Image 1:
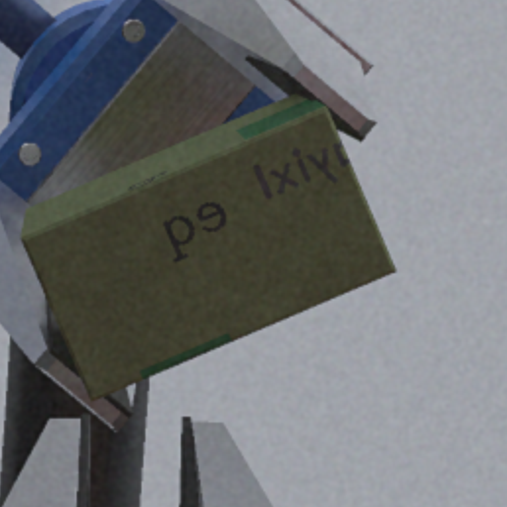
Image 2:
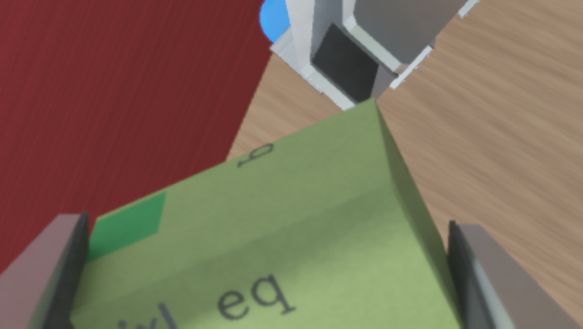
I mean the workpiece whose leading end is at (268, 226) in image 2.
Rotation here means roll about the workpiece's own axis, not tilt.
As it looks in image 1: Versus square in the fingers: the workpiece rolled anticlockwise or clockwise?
Clockwise

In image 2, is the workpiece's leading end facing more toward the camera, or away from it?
Away

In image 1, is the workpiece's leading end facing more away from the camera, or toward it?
Toward

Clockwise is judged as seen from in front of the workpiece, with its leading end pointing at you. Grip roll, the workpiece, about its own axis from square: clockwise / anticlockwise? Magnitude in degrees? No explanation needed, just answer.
27° clockwise
